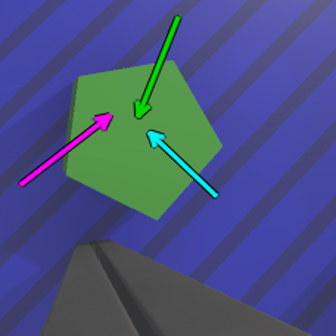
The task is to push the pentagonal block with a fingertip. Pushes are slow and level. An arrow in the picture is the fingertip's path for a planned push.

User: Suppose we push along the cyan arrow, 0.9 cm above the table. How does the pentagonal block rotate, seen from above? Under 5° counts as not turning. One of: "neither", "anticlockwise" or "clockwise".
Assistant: anticlockwise
